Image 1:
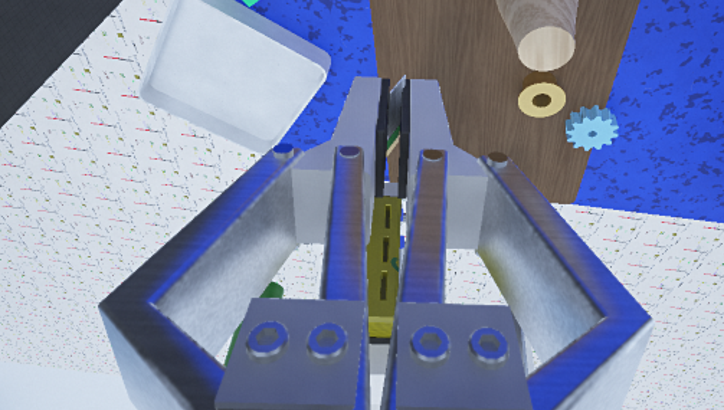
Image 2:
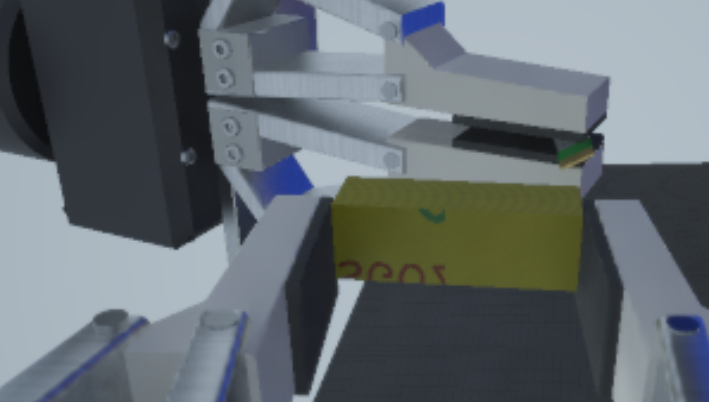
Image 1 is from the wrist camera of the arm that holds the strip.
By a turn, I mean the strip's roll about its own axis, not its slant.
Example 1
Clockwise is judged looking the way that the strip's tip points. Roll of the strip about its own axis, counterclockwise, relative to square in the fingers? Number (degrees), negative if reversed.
-28.3
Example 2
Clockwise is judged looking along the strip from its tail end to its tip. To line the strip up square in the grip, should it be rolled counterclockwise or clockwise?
counterclockwise
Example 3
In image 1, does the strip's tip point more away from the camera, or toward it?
away
